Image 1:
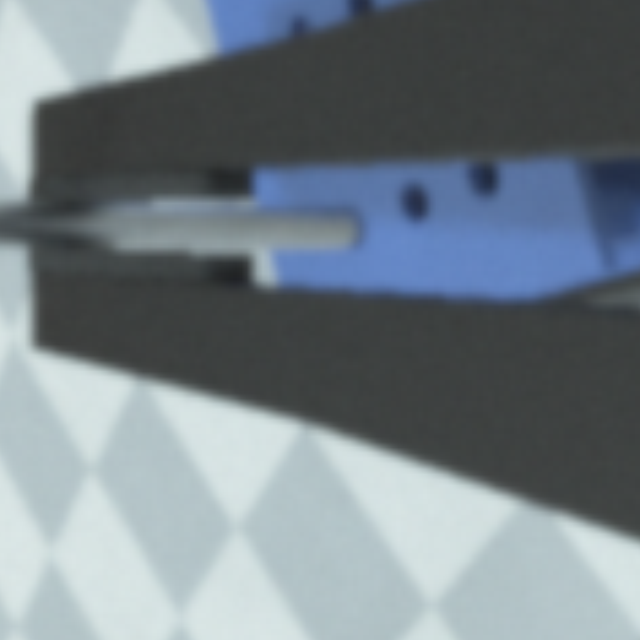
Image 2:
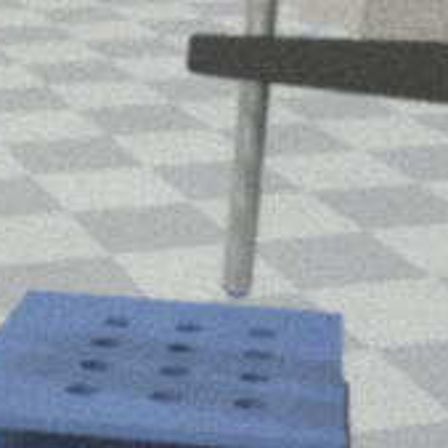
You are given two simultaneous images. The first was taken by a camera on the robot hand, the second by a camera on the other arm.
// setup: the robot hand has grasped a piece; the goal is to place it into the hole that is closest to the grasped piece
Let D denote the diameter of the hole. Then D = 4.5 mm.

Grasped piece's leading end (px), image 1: (354, 228)
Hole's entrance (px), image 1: (483, 176)
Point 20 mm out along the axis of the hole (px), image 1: (313, 202)
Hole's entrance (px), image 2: (251, 403)
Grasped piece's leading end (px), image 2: (235, 298)
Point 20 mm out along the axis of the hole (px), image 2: (259, 250)
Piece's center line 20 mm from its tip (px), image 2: (250, 137)
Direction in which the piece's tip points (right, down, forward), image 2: [-0.09, 1.00, 0.05]
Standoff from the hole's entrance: 1.4 cm
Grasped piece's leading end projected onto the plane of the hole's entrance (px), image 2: (230, 408)
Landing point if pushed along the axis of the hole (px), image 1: (473, 208)
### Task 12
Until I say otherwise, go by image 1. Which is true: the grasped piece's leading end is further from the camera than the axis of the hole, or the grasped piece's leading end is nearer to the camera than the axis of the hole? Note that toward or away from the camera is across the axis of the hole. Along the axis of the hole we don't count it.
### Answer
Further
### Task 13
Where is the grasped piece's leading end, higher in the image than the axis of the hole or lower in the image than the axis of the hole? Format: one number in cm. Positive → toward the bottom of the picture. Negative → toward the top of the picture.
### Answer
0.3
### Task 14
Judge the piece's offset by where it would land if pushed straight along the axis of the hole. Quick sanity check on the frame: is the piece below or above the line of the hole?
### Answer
Below
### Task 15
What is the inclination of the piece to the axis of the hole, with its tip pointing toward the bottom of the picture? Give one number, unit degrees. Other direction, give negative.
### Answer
8
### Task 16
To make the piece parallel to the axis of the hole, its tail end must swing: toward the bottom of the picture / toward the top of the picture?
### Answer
Down
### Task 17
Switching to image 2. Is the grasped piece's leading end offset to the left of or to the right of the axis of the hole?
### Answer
Left
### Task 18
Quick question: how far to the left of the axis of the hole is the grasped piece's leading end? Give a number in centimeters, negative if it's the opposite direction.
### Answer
0.3
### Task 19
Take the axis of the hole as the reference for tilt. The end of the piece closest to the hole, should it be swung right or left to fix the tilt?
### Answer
It should be swung right.
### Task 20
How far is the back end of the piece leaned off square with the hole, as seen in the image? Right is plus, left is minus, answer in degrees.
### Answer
2°
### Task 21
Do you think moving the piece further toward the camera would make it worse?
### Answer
Yes
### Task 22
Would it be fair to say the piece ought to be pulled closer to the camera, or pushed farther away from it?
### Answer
pushed
